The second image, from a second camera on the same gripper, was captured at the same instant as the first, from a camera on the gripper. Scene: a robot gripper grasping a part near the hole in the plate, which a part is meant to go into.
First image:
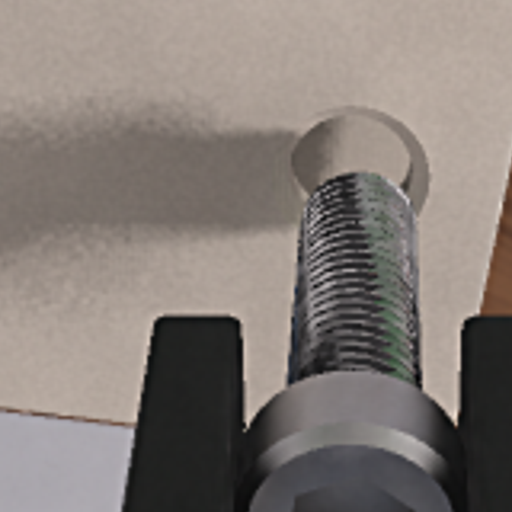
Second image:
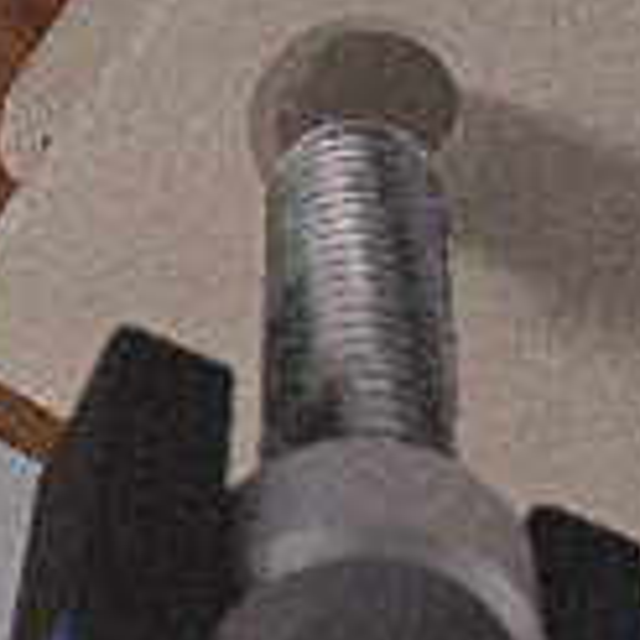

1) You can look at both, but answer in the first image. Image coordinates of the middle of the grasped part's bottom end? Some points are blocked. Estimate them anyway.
(358, 221)
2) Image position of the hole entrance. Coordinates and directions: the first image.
(350, 179)
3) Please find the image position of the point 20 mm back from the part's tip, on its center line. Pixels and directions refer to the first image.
(356, 317)
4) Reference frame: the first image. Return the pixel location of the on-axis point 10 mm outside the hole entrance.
(350, 223)
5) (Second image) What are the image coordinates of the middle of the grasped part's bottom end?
(356, 196)
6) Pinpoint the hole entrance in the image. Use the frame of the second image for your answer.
(368, 129)
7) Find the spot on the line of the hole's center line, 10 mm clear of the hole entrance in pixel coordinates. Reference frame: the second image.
(369, 192)
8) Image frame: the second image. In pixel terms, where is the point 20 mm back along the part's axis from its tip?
(358, 348)
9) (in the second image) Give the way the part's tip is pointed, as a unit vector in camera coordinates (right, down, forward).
[0.00, -0.58, 0.81]
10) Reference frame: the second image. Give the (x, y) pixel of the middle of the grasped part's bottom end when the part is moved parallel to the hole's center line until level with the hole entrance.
(355, 129)
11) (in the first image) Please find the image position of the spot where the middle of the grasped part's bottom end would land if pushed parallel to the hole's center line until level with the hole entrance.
(358, 176)
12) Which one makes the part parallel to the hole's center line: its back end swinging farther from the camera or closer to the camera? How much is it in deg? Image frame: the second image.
1.3 degrees closer
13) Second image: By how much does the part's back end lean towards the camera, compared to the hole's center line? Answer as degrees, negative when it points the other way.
-1.3
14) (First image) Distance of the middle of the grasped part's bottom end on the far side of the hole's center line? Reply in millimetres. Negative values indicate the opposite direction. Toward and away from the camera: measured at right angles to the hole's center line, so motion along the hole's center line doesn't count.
0
